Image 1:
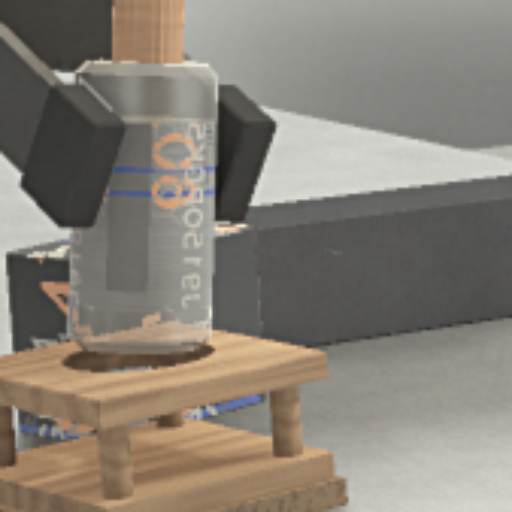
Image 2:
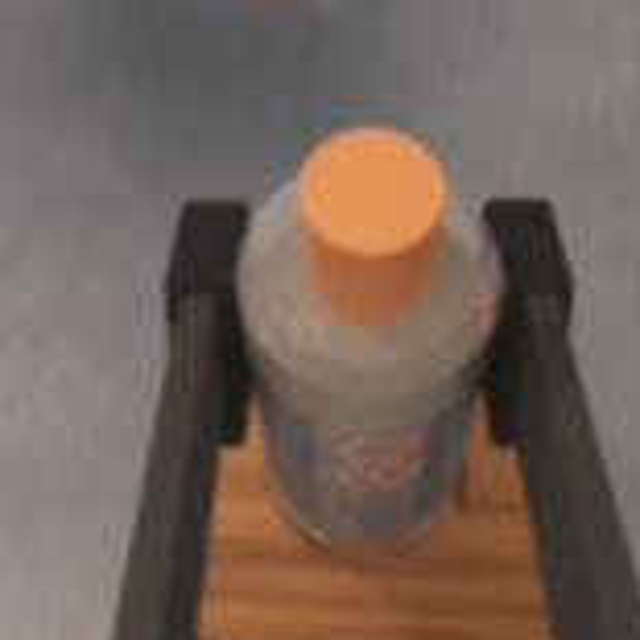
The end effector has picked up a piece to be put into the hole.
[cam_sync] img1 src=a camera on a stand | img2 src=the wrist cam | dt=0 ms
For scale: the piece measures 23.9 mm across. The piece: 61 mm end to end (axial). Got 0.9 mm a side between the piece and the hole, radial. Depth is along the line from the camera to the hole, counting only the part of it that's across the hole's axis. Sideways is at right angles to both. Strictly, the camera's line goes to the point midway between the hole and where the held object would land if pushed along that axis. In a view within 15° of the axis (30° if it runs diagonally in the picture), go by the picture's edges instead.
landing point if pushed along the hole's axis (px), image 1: (140, 355)
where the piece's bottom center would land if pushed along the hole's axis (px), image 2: (362, 458)
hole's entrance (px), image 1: (138, 355)
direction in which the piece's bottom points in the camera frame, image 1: [-0.04, 1.00, 0.04]
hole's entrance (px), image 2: (365, 457)
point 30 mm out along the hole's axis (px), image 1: (126, 184)
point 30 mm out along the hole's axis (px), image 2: (404, 353)
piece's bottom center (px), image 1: (139, 347)
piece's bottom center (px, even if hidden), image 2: (363, 454)
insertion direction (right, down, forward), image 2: [-0.11, 0.64, 0.76]

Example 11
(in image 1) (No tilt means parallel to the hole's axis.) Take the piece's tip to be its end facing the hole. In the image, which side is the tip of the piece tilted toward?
Left

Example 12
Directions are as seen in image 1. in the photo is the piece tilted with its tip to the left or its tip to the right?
left

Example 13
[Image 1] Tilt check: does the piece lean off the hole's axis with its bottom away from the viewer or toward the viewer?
toward
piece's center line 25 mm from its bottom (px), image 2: (366, 370)
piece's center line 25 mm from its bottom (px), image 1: (143, 203)
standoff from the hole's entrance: 1.4 mm

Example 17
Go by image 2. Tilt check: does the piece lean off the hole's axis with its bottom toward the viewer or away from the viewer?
away
